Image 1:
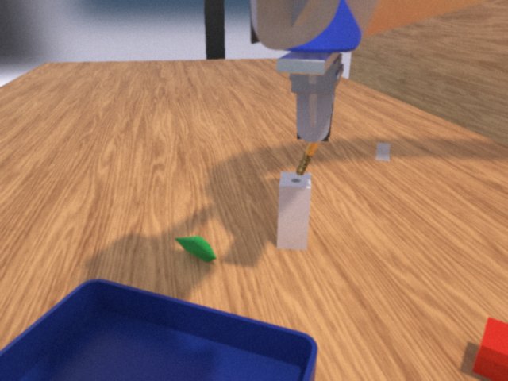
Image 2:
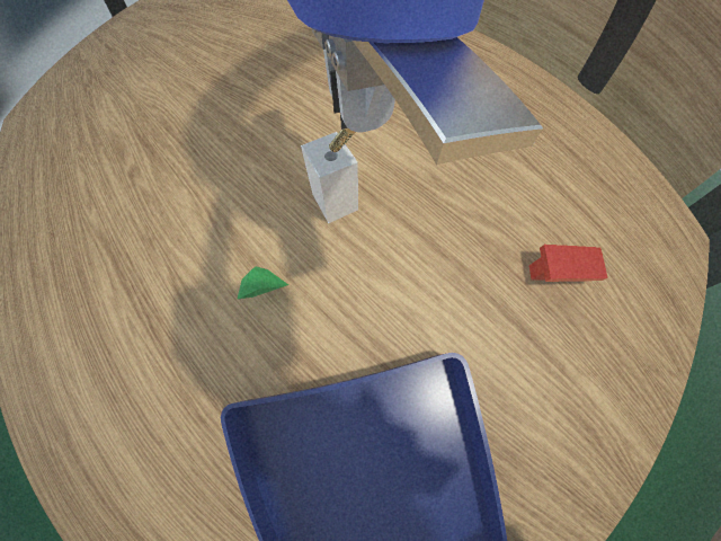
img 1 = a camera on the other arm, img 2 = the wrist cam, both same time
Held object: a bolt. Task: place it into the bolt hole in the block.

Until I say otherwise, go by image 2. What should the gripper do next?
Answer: Swing the bolt's back end 23.1° left and 17.3° to the far side, pivoting on its tip. Move the bolt 2.0 mm left. Then guide it straight in.
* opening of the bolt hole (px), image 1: (296, 180)
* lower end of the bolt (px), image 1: (299, 172)
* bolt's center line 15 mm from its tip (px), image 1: (306, 157)
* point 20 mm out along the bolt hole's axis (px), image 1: (297, 153)
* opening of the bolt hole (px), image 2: (331, 156)
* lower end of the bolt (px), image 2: (334, 147)
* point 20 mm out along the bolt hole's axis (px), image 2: (327, 128)
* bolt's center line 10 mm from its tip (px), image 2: (341, 138)
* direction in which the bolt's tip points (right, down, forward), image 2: [-0.43, 0.07, 0.90]
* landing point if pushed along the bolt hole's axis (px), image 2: (335, 155)
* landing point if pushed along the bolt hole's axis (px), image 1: (298, 181)
